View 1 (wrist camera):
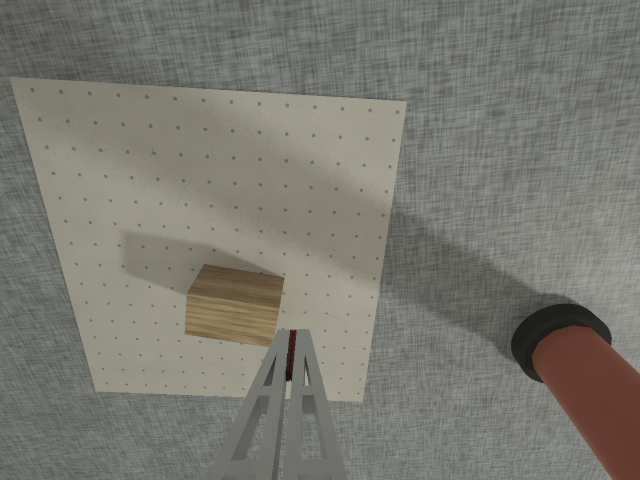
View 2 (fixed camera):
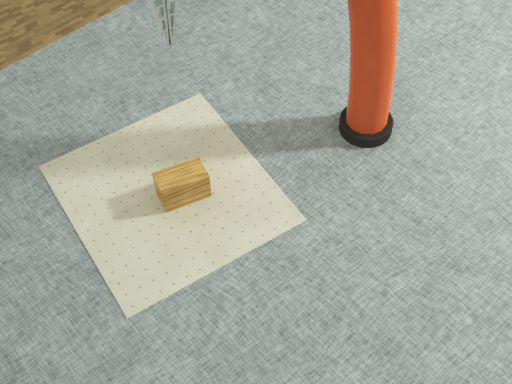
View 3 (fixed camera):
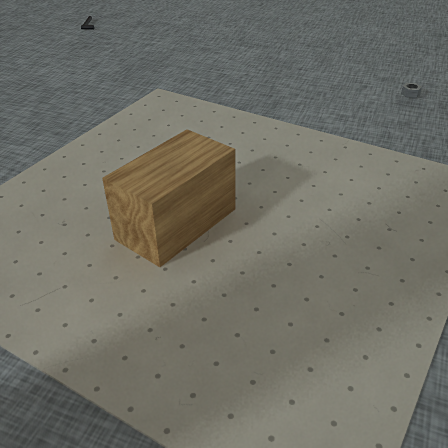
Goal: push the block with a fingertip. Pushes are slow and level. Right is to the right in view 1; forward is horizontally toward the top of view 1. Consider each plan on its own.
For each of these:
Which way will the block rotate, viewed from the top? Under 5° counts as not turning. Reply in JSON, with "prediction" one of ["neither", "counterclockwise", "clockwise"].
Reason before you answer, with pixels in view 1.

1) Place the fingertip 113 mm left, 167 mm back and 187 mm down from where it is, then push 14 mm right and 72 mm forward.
Center of mass: [237, 304]
Path: [199, 345] to [203, 285]
Looking along the push, its line passes 35 mm left of the center of mass.
Pushing on the left turns it clockwise.
Answer: {"prediction": "clockwise"}

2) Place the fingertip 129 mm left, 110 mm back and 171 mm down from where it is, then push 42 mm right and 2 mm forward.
Center of mass: [237, 304]
Path: [168, 308] to [213, 306]
The line of the push goes through the center of mass.
That leaves almost no lever to turn it.
Answer: {"prediction": "neither"}
